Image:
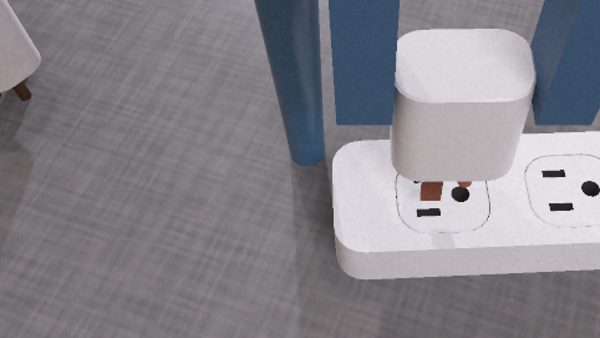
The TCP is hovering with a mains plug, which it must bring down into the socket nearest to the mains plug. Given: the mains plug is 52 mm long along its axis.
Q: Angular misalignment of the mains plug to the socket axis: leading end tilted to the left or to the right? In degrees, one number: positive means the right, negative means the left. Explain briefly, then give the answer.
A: Leading end at (445, 182)
50 mm back along its center line: (462, 68)
If it were straight, that would be at (466, 73)
The difference has a component of 5.2 px to the left
At about 4.07 px/mm, that's 5.2 / 4.07 = 1.3 mm
Its top leans asin(1.3 / 50) = 1° that way, so its leading end points to the right
So: 1

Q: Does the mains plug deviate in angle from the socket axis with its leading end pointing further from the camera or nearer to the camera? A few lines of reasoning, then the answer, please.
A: If it were straight, the mains plug would be seen about 33° from end-on
It's seen about 35° from end-on
Its top leans 35 - 33 = 2° further from the camera, so its leading end points nearer to the camera
So: Nearer
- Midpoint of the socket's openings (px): (442, 194)
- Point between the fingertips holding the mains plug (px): (459, 97)
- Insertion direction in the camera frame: [0.00, 0.50, 0.87]
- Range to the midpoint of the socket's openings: 21.3 cm
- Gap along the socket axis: 8.9 mm
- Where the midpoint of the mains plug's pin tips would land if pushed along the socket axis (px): (442, 197)
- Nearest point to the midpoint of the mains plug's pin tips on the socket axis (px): (445, 180)
